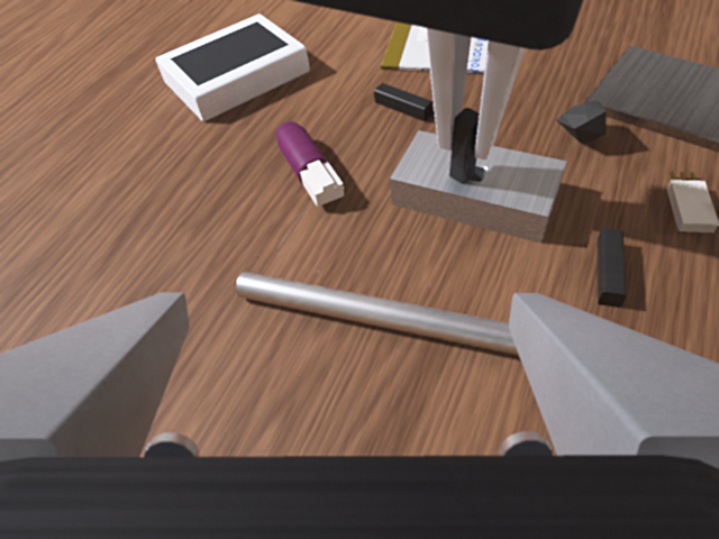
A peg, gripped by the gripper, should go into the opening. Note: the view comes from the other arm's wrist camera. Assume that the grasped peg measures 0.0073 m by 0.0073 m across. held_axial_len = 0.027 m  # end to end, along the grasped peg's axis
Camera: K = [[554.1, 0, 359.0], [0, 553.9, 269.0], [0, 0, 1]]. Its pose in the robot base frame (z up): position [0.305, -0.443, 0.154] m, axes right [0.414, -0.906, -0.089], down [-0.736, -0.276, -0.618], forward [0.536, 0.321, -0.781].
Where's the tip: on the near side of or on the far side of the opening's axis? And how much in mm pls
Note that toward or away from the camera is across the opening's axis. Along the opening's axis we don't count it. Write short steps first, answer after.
Tip at [461, 174], opening at [473, 172]
Gap along the axis ≈ 0.6 mm
Pushed straight in, it lands at [461, 175]
Its miss has a component of 3.8 px to the near side
Scale that way ≈ 1.86 px/mm
Offset = 3.8 / 1.86 = 2.0 mm
Answer: near side, 2.0 mm
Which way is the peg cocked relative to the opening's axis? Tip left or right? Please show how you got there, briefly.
Tip at [461, 174]
20 mm back along its center line: [466, 134]
If it were straight, that would be at [465, 129]
The difference has a component of 2.1 px right
At about 3.03 px/mm, that's 2.1 / 3.03 = 0.7 mm
Its top leans asin(0.7 / 20) = 2° that way, so its tip points left
Answer: left
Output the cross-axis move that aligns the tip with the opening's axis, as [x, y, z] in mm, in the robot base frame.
[3.0, -3.6, 0.0]
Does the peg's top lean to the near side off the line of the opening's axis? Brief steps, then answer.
If it were straight, the peg would be seen about 48° from end-on
It's seen about 42° from end-on
Its top leans 48 - 42 = 6° to the near side, so its tip points to the far side
Answer: yes
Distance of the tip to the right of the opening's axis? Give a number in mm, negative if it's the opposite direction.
-4.2
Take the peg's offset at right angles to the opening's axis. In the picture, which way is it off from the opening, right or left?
left
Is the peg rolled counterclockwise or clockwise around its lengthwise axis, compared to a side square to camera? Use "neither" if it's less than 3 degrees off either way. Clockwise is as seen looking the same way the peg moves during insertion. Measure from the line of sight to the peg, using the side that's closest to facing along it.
clockwise
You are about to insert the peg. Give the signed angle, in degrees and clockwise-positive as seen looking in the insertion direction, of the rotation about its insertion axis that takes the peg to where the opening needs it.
-20°
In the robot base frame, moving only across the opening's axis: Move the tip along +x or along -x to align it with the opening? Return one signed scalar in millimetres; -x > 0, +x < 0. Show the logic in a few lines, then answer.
Move right ≈ 4.2 mm, along [0.25, -0.97, 0.00]
Move to the far side ≈ 2.1 mm, along [0.97, 0.25, 0.00]
x: 4.2 × 0.25 + 2.1 × 0.97 = 3.1 mm
Answer: -3.1
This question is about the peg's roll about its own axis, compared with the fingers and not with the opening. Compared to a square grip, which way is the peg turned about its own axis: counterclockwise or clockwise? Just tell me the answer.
clockwise
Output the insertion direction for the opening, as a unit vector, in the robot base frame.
[0.00, 0.00, -1.00]
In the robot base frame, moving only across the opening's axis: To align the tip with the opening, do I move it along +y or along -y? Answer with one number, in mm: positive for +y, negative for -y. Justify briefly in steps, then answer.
Move right ≈ 4.2 mm, along [0.25, -0.97, 0.00]
Move to the far side ≈ 2.1 mm, along [0.97, 0.25, 0.00]
y: 4.2 × -0.97 + 2.1 × 0.25 = -3.5 mm
Answer: -3.5
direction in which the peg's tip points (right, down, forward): [0.07, 0.53, 0.85]
